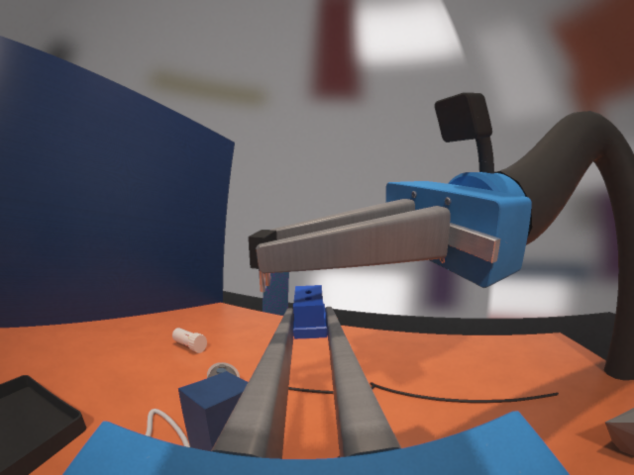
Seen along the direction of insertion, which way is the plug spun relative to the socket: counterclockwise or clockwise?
It's spun clockwise.
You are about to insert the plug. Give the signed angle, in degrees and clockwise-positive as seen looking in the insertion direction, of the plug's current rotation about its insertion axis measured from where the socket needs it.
+12°
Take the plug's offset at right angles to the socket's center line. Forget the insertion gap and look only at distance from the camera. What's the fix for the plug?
Move it away from the camera.
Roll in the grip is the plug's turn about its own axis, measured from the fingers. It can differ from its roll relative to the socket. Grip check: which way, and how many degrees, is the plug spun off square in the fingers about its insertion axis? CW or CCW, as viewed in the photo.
CW 29°
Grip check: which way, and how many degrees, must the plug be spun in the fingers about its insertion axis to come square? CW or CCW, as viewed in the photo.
CCW 29°
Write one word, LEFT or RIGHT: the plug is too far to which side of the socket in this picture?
LEFT
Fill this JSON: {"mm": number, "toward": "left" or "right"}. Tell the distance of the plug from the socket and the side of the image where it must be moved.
{"mm": 24, "toward": "right"}
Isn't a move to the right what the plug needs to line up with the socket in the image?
Yes
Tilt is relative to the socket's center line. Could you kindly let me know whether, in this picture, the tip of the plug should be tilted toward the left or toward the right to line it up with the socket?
The tip should be tilted toward the right.
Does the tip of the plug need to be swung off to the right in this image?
Yes.
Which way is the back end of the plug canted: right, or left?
It's canted right.
